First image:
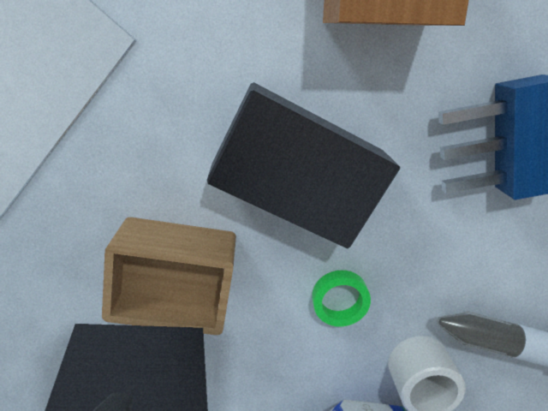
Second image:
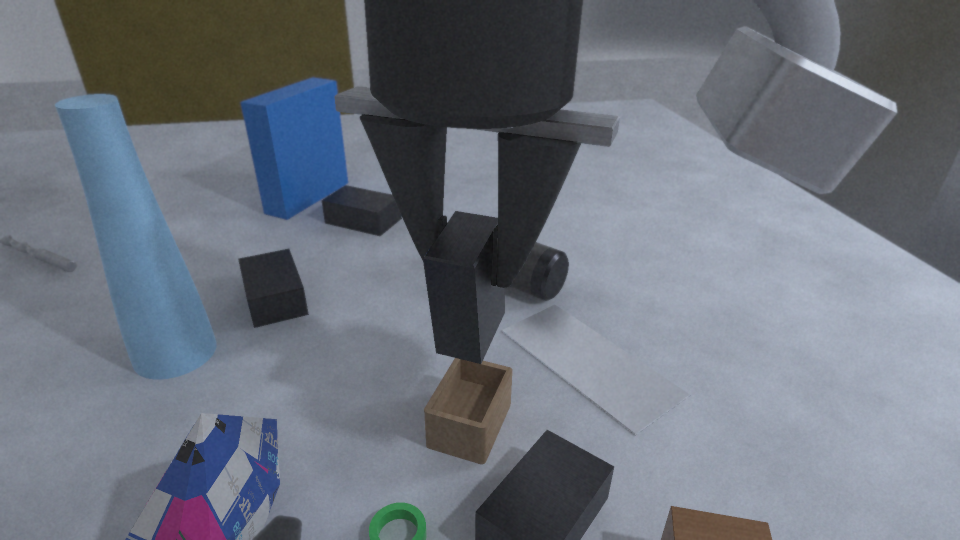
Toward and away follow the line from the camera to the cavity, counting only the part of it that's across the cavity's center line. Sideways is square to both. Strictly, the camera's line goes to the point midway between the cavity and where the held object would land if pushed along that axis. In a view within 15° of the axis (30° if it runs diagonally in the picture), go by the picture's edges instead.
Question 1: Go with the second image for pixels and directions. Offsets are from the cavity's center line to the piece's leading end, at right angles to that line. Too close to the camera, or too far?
Too far.
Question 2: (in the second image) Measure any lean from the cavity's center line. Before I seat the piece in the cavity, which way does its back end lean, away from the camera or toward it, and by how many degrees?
Toward the camera, by 7 degrees.
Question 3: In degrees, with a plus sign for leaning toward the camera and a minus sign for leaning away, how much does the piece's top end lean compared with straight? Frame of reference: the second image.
+7°
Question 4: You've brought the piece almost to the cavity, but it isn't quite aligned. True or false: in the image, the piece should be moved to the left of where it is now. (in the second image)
True
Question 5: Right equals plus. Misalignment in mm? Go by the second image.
0.7 mm
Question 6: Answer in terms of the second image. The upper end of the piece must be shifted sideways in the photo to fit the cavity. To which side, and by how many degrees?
Right, 3°
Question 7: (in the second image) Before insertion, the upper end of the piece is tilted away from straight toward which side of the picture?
Left
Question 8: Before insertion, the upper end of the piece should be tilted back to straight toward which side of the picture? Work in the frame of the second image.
Right
